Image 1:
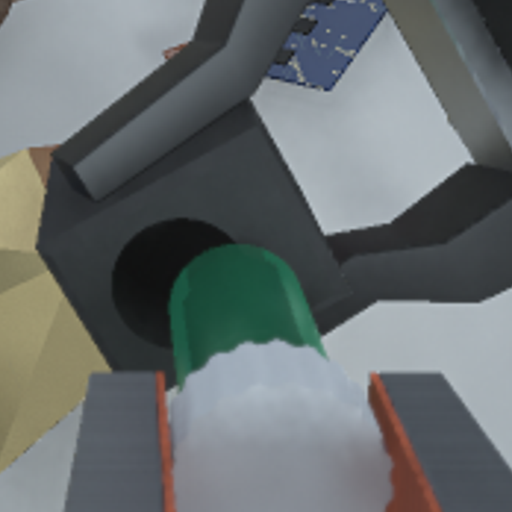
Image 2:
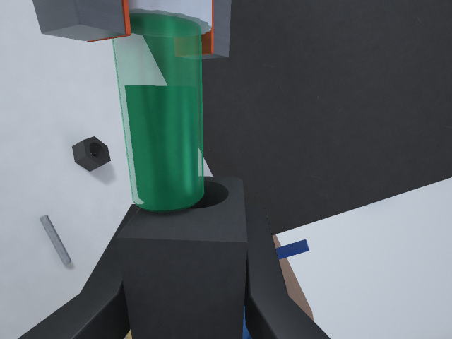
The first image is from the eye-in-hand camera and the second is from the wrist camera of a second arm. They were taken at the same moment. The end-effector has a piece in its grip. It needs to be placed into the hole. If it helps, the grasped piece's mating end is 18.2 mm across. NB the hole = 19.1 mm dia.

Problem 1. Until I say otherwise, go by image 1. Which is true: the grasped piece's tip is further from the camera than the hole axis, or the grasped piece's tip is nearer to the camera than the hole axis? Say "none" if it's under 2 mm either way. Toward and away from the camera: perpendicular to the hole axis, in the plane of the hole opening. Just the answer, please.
Further
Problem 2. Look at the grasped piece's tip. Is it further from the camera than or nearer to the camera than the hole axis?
Further
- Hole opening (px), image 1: (180, 284)
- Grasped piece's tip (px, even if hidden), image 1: (235, 304)
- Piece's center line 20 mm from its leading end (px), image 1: (250, 365)
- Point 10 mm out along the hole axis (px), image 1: (184, 312)
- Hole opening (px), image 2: (195, 192)
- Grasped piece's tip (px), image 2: (169, 196)
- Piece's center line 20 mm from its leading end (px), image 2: (164, 119)
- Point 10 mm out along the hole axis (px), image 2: (194, 158)
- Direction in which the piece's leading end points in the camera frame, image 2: [-0.01, 0.95, 0.33]
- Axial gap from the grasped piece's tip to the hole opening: 0.9 mm
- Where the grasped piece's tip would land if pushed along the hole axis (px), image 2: (169, 199)
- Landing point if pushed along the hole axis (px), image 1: (235, 302)
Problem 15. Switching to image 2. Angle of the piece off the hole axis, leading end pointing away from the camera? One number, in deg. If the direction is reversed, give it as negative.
0
